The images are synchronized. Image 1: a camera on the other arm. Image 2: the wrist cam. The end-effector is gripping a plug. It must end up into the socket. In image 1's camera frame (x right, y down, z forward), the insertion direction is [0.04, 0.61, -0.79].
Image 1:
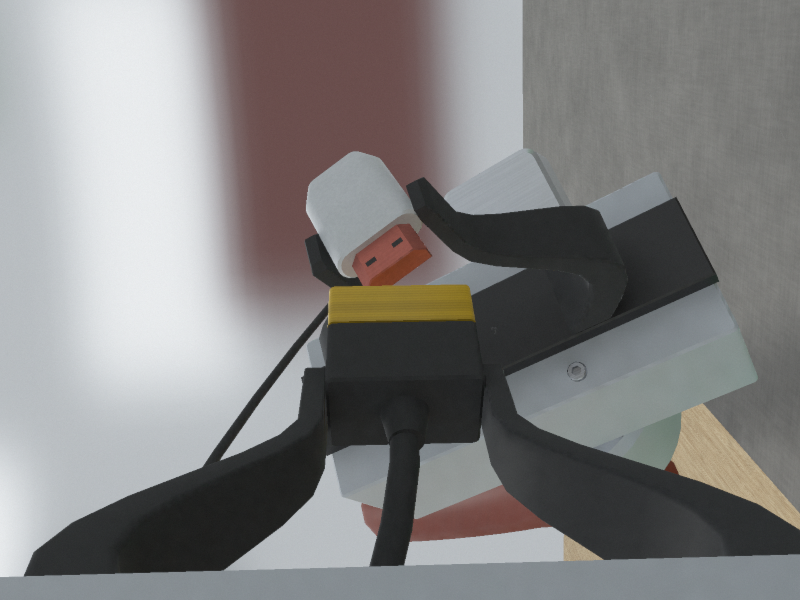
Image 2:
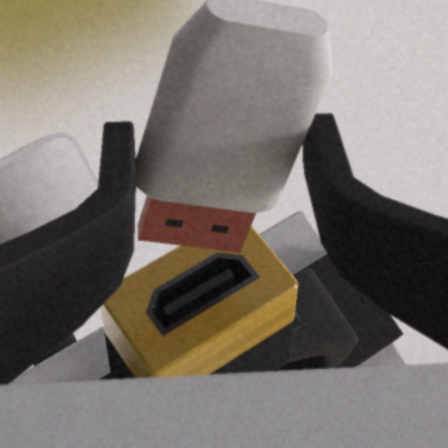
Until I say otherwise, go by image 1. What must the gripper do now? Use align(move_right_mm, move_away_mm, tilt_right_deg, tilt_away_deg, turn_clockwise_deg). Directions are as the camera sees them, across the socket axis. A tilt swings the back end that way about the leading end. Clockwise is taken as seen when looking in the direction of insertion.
align(-0.2, 2.3, 19, 2, -31)
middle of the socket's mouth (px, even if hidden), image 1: [399, 317]
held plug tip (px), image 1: [397, 271]
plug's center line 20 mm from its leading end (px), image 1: [362, 216]
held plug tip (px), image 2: [188, 235]
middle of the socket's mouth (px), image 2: [198, 288]
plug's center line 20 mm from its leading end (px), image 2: [227, 126]
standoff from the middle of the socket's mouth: 10.9 mm
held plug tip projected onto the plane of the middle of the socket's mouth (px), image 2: [189, 276]
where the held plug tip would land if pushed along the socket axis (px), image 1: [399, 307]
